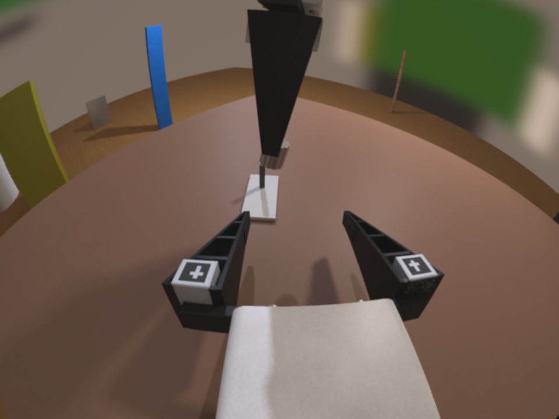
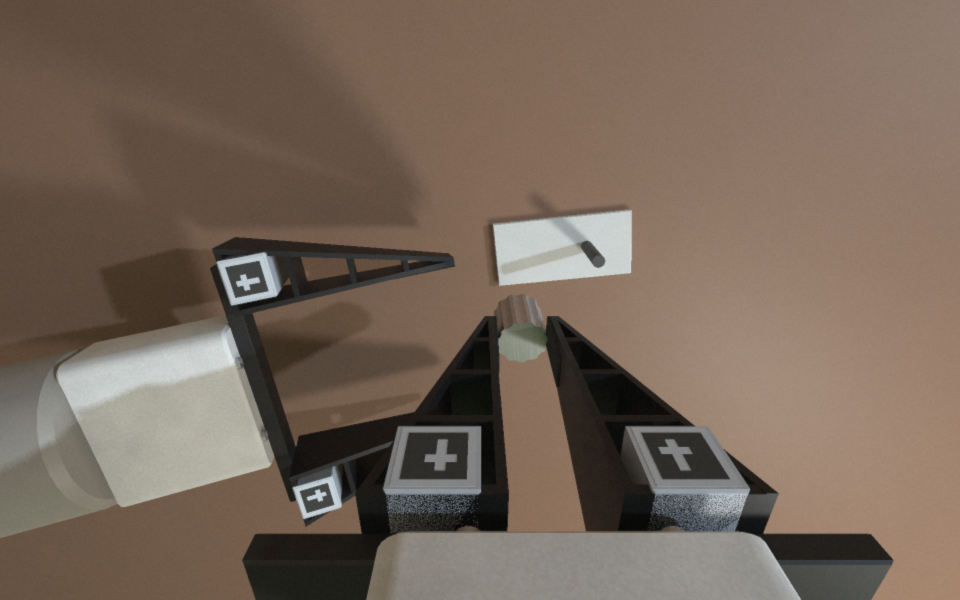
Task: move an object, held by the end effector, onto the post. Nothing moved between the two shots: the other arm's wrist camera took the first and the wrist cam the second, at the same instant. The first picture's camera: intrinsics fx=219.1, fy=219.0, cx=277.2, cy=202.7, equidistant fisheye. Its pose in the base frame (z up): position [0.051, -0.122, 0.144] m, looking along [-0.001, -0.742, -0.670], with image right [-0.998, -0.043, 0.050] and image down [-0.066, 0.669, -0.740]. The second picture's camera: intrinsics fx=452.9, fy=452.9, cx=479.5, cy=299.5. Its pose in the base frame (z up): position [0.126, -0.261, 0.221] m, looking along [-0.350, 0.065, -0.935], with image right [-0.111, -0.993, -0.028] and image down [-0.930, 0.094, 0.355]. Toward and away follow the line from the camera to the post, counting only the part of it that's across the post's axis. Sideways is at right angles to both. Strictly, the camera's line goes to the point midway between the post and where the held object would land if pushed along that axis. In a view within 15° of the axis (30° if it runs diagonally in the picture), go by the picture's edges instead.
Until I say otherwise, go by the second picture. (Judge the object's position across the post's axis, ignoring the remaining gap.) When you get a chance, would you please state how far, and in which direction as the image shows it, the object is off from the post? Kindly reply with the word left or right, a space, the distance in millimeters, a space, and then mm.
left 38.7 mm
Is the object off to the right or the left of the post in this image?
The left
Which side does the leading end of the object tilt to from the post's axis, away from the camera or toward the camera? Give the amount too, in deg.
toward, 13°
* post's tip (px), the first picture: (262, 164)
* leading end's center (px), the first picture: (271, 163)
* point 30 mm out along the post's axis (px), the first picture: (262, 136)
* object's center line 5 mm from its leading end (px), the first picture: (272, 157)
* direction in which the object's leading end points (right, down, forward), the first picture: [-0.27, 0.73, 0.62]
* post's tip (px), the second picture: (598, 261)
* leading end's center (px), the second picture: (517, 313)
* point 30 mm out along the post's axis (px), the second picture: (616, 283)
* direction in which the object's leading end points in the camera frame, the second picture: [-0.04, -0.55, 0.83]
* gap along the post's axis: 25.3 mm
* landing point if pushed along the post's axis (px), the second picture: (514, 291)
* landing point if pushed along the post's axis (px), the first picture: (270, 189)
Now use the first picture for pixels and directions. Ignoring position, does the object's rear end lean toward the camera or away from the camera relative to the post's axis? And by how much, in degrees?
away, 1°
